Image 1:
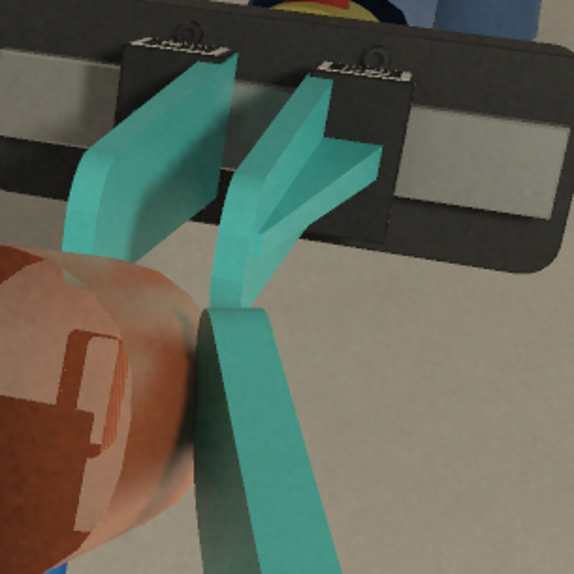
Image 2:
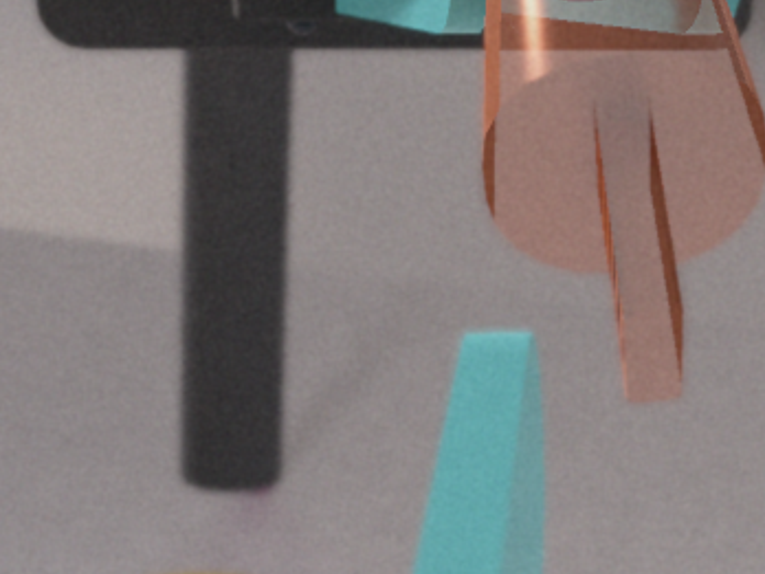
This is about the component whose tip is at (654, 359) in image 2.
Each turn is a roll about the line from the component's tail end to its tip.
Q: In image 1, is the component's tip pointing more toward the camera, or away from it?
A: away
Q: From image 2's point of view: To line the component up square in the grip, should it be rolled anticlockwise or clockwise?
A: clockwise
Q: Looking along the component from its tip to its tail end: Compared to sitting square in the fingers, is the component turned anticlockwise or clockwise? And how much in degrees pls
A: anticlockwise, 11 degrees
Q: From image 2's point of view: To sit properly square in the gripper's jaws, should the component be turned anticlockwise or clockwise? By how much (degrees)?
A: clockwise, 11 degrees
